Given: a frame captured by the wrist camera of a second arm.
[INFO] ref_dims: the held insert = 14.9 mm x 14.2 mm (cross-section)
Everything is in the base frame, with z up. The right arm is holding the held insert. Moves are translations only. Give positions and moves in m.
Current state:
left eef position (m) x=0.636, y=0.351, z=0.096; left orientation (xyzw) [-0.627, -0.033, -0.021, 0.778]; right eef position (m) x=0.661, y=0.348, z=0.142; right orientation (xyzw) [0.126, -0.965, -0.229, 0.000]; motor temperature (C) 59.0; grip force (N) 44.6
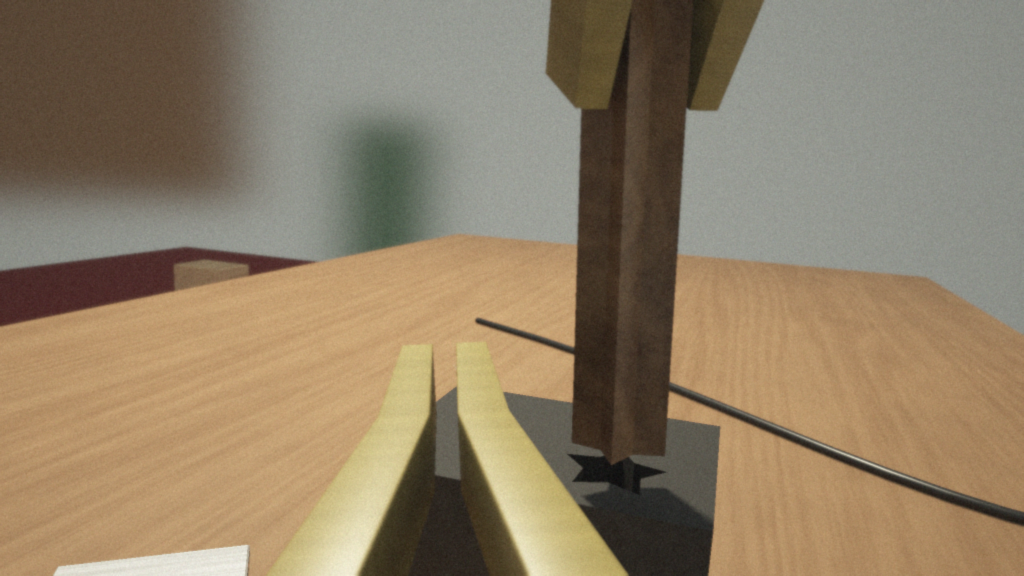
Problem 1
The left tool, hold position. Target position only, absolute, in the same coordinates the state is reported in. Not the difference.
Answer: x=0.636, y=0.351, z=0.096
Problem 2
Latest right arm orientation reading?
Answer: [0.126, -0.965, -0.229, 0.000]
